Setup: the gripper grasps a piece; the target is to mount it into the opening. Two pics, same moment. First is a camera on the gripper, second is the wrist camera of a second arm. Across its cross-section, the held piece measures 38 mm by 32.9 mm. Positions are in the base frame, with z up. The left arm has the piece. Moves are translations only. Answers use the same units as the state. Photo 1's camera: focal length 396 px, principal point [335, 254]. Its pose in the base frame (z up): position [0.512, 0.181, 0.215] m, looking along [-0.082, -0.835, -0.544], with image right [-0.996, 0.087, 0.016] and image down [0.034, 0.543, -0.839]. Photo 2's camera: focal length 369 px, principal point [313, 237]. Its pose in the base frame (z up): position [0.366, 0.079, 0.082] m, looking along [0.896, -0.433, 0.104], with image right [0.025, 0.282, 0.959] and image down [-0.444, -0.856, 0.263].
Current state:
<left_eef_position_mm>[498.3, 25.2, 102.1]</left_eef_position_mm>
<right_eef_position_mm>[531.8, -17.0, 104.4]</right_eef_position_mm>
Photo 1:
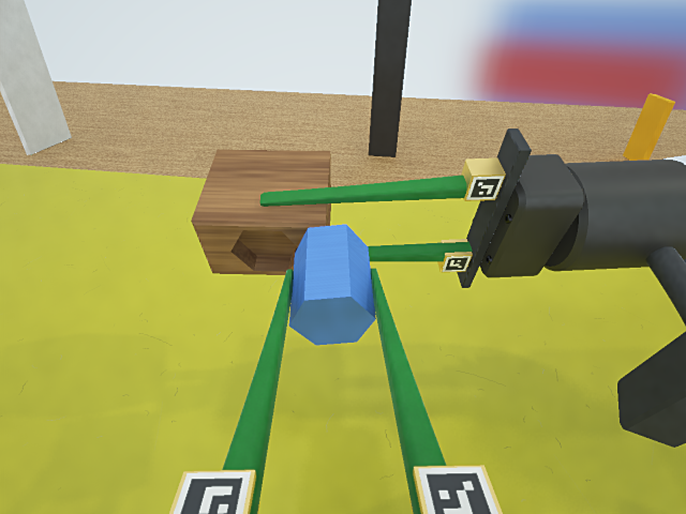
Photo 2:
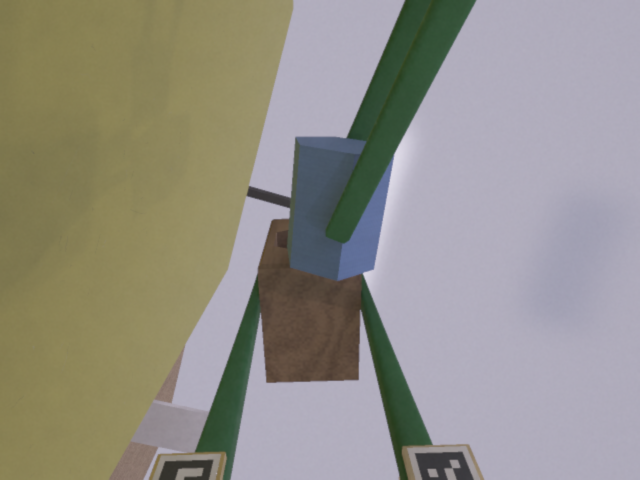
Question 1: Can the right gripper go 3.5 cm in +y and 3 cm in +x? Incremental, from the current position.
[30.0, 35.0, 0.0]
